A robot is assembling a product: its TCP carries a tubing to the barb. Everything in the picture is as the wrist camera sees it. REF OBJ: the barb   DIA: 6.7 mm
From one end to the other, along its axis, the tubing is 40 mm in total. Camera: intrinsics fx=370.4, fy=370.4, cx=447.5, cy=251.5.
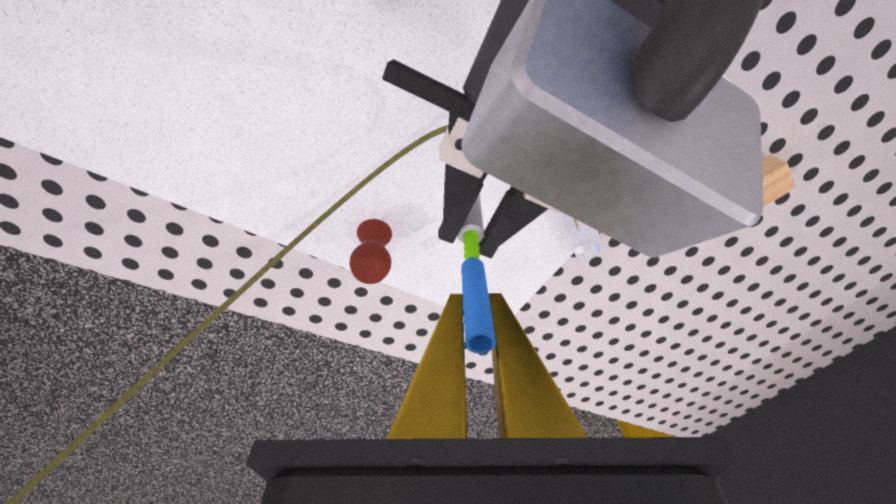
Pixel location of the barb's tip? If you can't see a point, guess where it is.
[472, 261]

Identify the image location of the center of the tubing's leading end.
[472, 267]

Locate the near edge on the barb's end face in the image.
[472, 256]

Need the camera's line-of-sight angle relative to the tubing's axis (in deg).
36°

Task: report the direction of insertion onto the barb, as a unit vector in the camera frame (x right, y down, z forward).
[0.00, -0.70, 0.72]

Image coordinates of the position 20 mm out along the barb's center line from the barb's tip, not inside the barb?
[474, 300]

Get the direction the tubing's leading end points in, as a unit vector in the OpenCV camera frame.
[-0.01, -0.55, 0.84]

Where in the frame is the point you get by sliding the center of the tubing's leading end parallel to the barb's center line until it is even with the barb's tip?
[472, 261]

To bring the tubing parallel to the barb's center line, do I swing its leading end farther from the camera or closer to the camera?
Closer

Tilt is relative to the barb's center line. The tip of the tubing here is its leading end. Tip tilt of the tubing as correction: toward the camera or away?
As correction, the tip should be tilted 11° toward the camera.

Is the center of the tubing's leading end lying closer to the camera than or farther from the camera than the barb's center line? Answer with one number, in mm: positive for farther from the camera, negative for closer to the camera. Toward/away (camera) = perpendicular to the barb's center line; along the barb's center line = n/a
0
